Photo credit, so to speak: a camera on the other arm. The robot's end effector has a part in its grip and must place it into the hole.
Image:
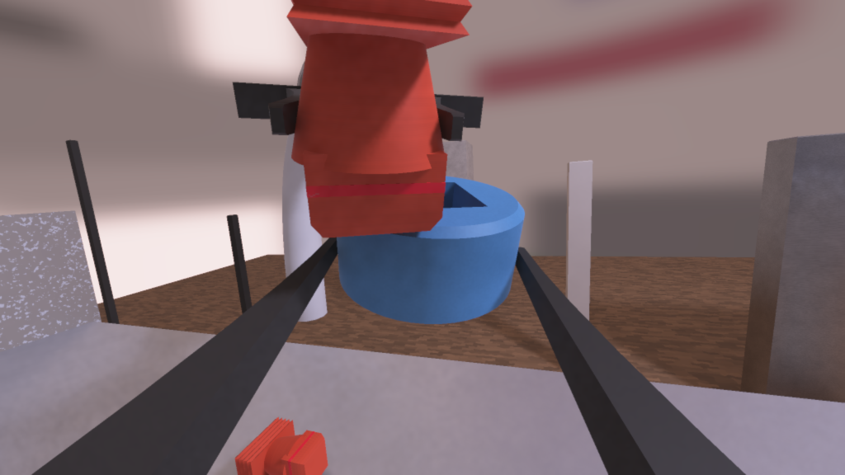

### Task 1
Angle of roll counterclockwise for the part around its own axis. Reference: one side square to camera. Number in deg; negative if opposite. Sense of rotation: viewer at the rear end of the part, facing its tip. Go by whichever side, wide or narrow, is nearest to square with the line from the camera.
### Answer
6.3

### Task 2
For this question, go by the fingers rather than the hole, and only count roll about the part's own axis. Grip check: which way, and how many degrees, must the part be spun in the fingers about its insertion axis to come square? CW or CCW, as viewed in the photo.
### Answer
CW 5.4°

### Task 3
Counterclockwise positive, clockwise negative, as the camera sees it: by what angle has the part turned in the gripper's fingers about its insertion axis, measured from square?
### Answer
5.4°

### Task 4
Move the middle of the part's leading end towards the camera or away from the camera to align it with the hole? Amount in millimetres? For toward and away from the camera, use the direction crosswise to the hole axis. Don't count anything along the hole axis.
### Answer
24 mm away

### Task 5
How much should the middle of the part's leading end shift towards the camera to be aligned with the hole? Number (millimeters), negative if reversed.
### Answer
-24

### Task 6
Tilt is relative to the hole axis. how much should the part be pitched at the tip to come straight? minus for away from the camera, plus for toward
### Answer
+1.7°

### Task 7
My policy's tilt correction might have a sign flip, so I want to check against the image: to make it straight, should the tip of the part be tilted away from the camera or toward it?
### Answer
The tip should be tilted toward the camera.

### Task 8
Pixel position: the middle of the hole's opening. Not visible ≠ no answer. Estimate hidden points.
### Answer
[428, 194]

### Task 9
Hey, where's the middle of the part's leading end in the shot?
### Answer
[372, 214]

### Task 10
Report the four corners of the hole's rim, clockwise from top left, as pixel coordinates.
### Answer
[378, 183], [454, 182], [488, 206], [392, 210]

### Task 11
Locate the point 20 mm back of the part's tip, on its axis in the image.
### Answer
[370, 137]

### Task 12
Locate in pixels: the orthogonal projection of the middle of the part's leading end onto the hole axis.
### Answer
[428, 192]

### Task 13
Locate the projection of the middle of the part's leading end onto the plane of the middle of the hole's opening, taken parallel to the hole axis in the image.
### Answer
[372, 216]

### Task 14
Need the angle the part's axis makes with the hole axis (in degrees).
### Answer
1.7
